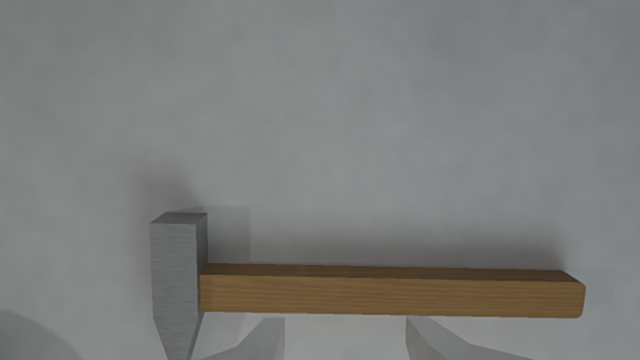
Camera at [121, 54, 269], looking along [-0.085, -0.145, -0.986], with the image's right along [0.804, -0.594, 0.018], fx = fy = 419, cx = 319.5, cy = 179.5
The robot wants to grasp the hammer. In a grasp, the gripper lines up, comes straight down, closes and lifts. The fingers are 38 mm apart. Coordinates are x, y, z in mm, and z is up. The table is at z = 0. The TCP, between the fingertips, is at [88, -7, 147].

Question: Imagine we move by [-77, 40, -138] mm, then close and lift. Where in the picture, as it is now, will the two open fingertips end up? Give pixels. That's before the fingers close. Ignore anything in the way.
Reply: [165, 238] and [225, 238]

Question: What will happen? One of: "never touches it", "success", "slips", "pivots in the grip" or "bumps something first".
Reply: bumps something first
